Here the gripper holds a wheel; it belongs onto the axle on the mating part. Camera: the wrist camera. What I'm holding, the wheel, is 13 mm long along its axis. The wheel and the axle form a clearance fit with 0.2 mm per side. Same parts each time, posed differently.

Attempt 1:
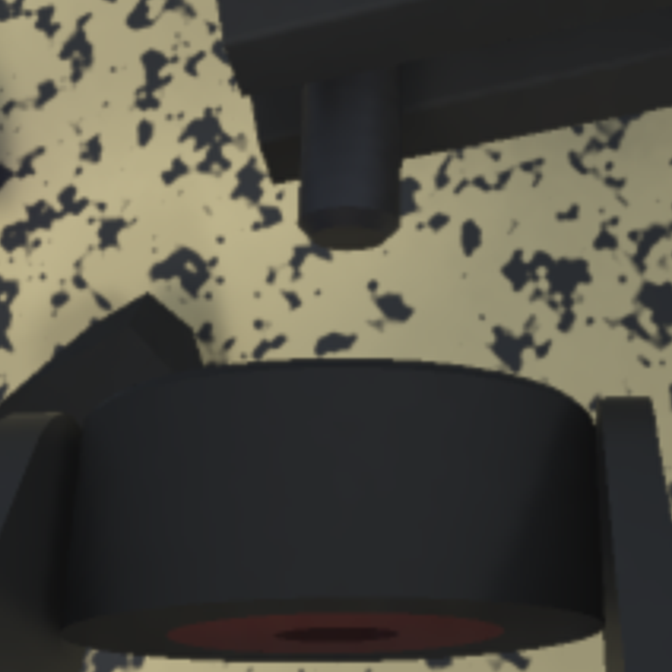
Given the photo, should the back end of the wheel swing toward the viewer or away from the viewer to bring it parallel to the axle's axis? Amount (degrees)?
0 degrees

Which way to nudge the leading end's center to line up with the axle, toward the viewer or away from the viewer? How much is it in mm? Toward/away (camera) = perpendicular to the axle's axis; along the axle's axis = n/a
0 mm
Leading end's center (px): (343, 422)
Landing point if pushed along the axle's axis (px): (348, 238)

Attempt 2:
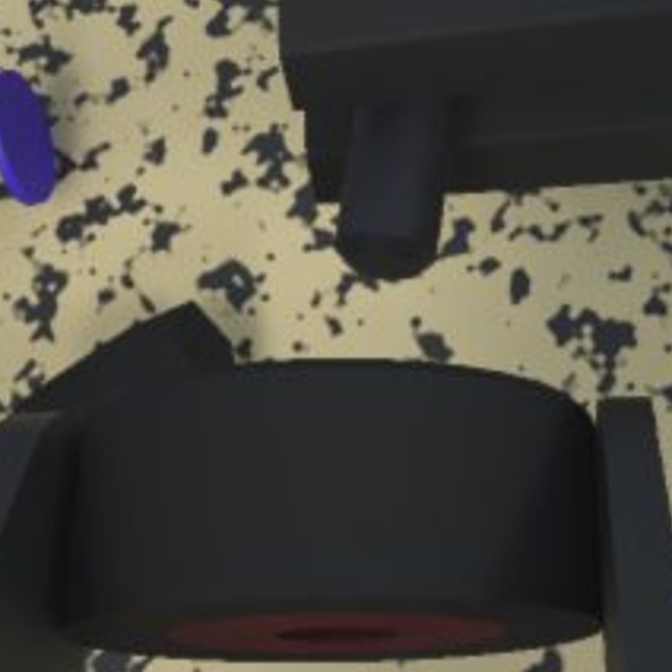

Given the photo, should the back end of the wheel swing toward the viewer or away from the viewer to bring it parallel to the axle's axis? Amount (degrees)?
Toward, 1 degree

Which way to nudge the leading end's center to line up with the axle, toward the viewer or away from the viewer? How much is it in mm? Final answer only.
Toward, 1 mm
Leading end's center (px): (343, 422)
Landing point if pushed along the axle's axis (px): (367, 270)

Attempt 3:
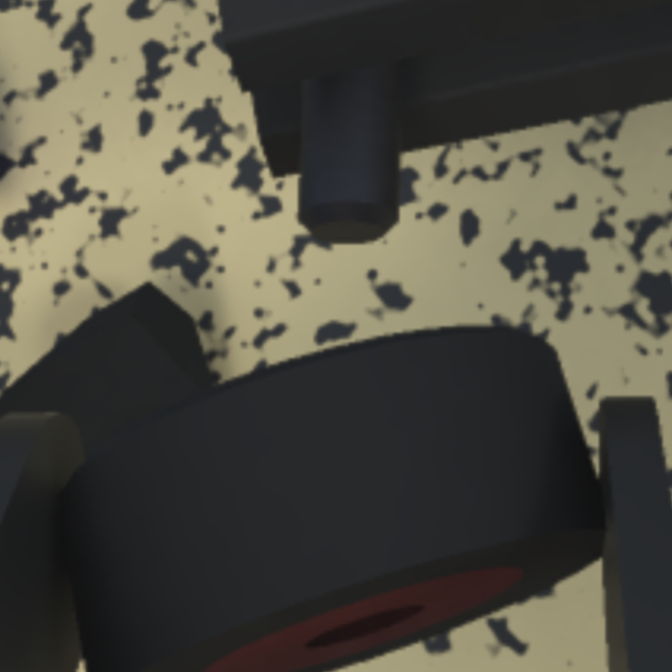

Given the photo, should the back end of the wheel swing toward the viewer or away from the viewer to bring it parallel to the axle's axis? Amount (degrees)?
Away, 2 degrees

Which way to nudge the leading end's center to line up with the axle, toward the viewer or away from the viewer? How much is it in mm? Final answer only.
Away, 1 mm
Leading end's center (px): (314, 424)
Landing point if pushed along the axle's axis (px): (322, 228)

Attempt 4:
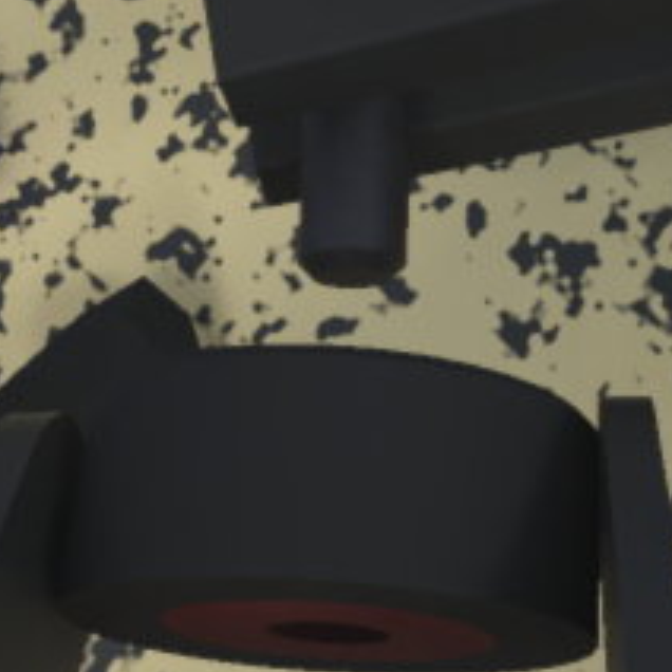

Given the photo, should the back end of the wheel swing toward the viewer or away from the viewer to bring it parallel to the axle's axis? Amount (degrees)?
Away, 6 degrees

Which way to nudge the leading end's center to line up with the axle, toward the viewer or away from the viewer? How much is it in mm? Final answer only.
Toward, 5 mm
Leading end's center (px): (350, 422)
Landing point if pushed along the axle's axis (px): (353, 296)

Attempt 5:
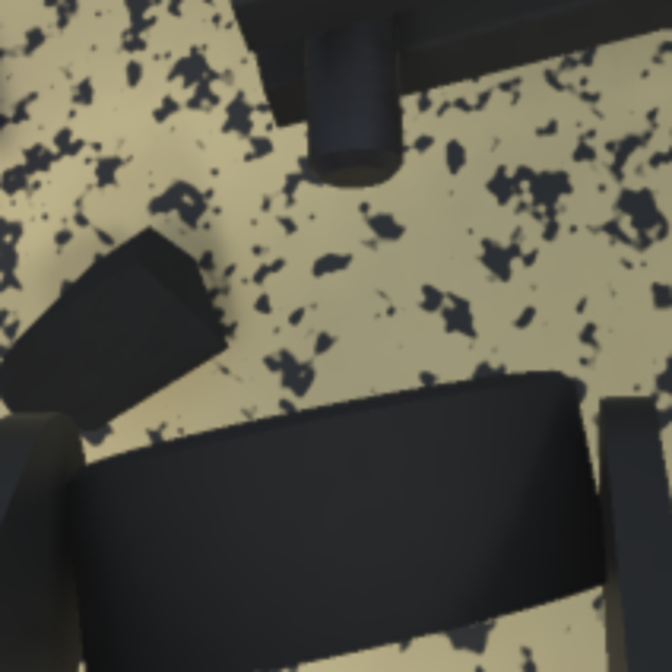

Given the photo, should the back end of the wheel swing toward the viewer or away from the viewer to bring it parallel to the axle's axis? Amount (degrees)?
Toward, 6 degrees

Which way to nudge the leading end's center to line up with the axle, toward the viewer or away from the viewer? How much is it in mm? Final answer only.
Away, 7 mm
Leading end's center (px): (326, 422)
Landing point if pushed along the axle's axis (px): (317, 150)
